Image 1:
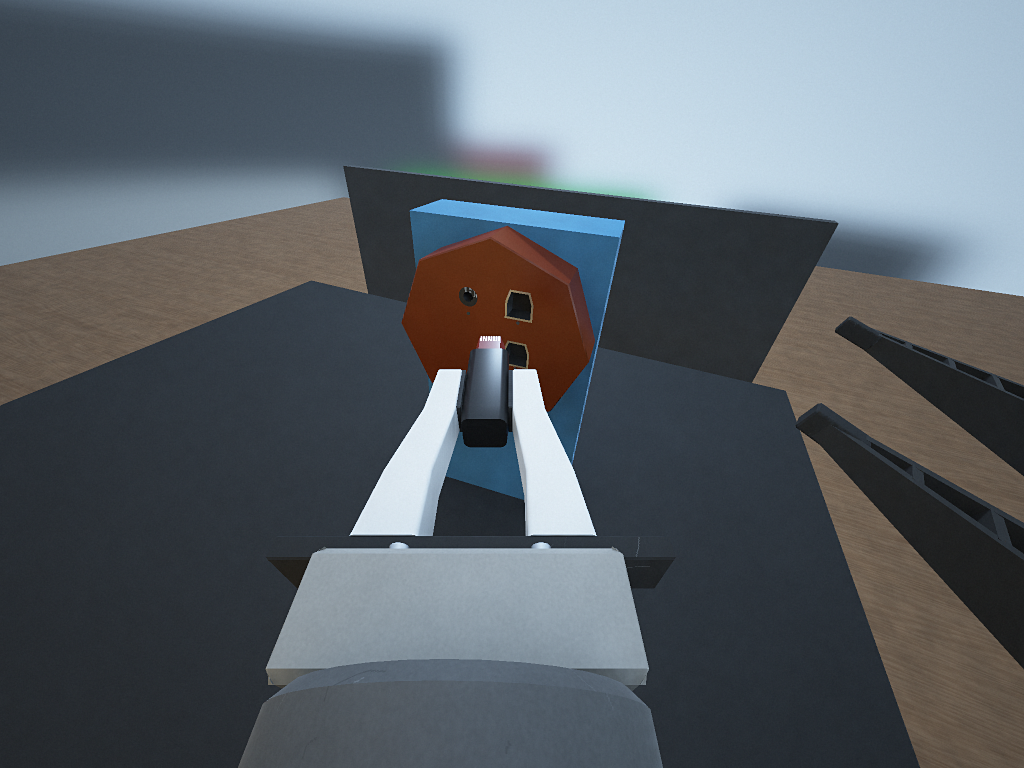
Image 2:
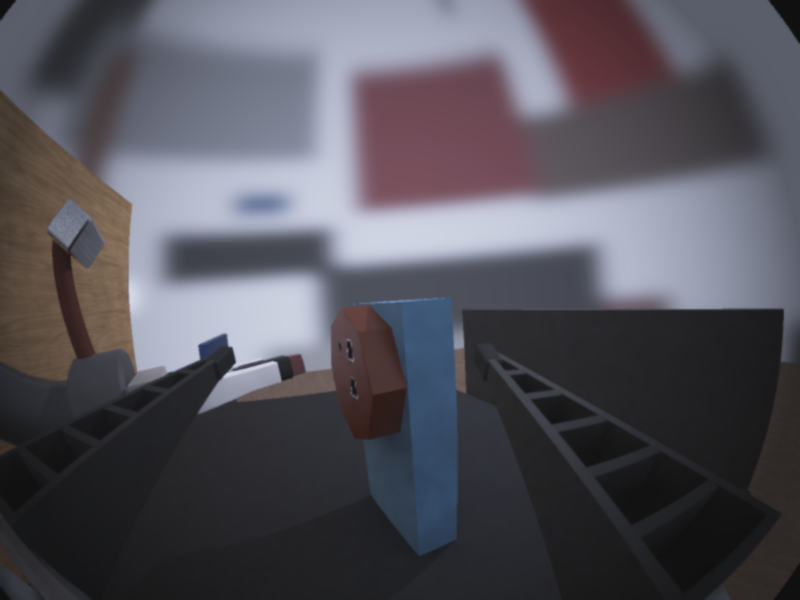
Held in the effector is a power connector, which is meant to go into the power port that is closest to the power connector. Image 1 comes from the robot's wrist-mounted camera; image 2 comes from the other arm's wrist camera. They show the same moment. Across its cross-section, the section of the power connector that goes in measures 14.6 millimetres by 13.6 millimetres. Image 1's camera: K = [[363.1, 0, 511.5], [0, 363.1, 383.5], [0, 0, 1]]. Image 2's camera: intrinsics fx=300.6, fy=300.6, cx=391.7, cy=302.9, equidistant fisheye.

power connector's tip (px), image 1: [490, 348]
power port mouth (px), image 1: [519, 306]
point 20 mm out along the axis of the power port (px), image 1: [507, 321]
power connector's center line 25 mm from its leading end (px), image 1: [488, 383]
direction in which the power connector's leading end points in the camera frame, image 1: [0.00, -0.66, 0.75]
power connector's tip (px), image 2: [300, 362]
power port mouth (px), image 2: [349, 350]
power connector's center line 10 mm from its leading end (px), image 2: [289, 365]
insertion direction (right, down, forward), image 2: [0.90, -0.08, 0.42]
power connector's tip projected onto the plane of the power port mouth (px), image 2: [349, 355]
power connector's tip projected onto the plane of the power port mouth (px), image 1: [516, 314]
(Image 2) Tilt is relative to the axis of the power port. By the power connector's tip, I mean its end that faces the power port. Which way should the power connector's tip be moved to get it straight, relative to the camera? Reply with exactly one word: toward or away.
toward
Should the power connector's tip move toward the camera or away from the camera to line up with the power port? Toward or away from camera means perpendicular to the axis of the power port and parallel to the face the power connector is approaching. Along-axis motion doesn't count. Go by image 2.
toward
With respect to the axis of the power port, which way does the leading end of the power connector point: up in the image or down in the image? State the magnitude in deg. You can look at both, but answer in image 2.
8° up
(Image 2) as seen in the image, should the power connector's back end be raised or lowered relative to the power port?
it should be raised.
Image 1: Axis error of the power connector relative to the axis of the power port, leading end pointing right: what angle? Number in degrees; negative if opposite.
-18
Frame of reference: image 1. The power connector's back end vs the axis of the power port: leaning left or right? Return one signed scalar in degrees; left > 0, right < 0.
-18
